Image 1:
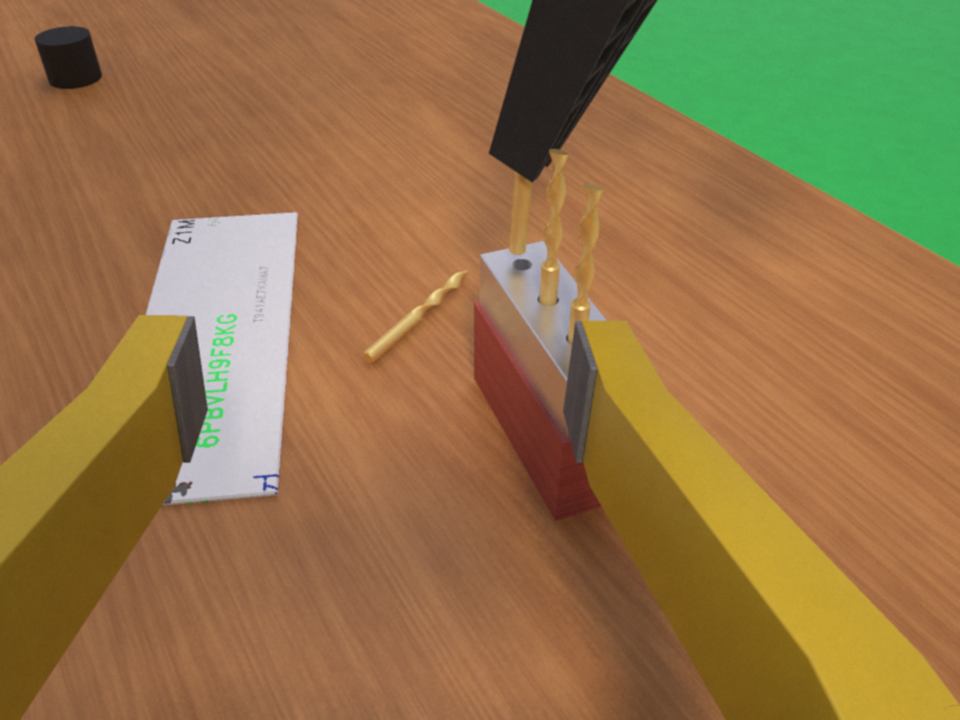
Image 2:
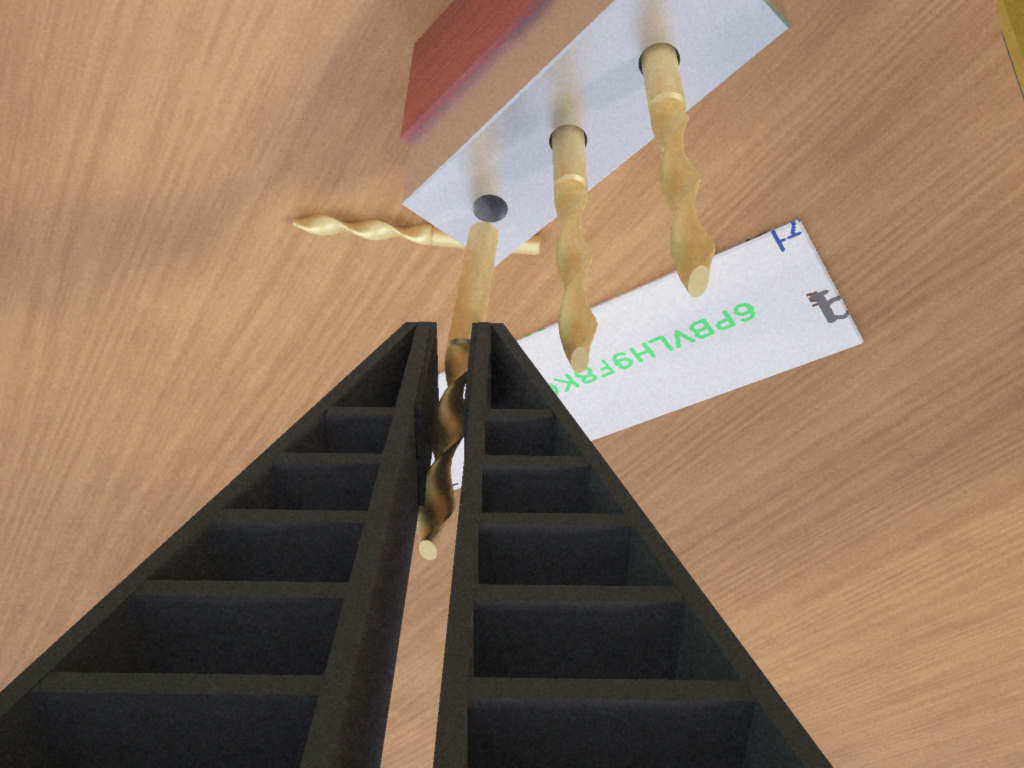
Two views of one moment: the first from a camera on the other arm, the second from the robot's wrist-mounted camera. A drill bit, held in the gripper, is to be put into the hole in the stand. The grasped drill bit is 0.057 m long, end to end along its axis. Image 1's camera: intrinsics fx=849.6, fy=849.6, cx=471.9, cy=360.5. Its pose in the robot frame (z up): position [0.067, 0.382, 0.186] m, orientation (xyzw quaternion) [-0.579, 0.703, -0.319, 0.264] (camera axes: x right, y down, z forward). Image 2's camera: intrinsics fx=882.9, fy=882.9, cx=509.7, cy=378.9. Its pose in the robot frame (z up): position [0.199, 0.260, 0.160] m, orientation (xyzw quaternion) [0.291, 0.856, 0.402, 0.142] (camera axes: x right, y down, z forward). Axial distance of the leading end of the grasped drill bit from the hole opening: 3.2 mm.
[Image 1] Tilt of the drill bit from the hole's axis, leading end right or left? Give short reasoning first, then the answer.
Leading end at (517, 251)
20 mm back along its center line: (522, 186)
If it were straight, that would be at (519, 188)
The difference has a component of 2.9 px right
At about 3.75 px/mm, that's 2.9 / 3.75 = 0.8 mm
Its rear end leans asin(0.8 / 20) = 2° that way, so its leading end points left
Final answer: Left
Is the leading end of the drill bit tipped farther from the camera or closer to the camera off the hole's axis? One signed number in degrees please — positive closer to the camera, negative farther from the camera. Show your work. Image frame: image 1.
Leading end at (517, 251)
20 mm back along its center line: (522, 186)
If it were straight, that would be at (519, 188)
The difference has a component of 3.0 px farther from the camera
At about 1.88 px/mm, that's 3.0 / 1.88 = 1.6 mm
Its rear end leans asin(1.6 / 20) = 5° that way, so its leading end points closer to the camera
Final answer: 5
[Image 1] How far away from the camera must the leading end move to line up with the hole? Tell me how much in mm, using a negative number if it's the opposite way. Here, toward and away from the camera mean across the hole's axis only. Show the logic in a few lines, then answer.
Image 1: leading end at (517, 251), hole at (522, 264)
Image 2: leading end at (484, 231), hole at (490, 208)
Let g be the gap along the axis, d the offset away from image 1's camera, and s the offset to the right in image 1
s ≈ -1.5 mm
In image 1 it looks 3.5 mm out along the axis: 0.82 g + 0.57 d = 3.5
In image 2 it looks -0.8 mm across the axis (right is positive): -0.9 d - 0.43 s = -0.8
Solving: g = 3.2 mm, d = 1.6 mm
Final answer: -1.6
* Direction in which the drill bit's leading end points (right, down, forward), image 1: [-0.04, 0.80, 0.60]
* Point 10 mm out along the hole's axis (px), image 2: (488, 251)
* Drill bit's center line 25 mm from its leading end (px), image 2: (463, 347)
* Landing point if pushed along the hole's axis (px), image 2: (484, 218)
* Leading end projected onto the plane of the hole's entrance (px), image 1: (516, 261)
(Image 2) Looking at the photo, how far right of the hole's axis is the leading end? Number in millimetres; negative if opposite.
-0.8
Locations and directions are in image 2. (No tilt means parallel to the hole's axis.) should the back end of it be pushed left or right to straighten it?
right
